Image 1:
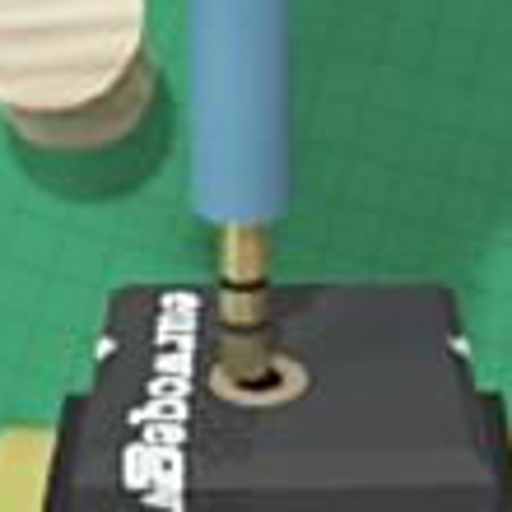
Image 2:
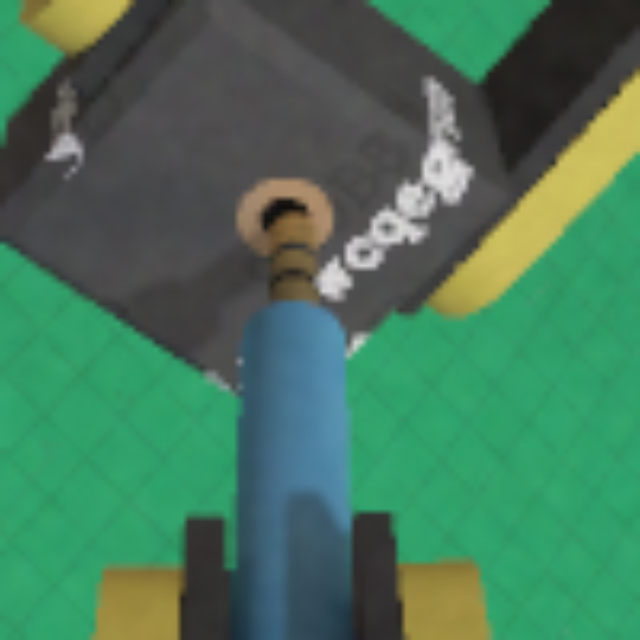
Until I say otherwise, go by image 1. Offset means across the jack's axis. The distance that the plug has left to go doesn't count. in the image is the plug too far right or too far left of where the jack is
too far left

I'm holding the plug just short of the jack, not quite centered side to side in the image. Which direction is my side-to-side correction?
Rightward.

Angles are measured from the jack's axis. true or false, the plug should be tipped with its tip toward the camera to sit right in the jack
false

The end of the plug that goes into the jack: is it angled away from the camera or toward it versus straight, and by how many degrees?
Toward the camera, 2°

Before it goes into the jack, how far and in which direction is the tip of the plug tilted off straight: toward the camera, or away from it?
2° toward the camera
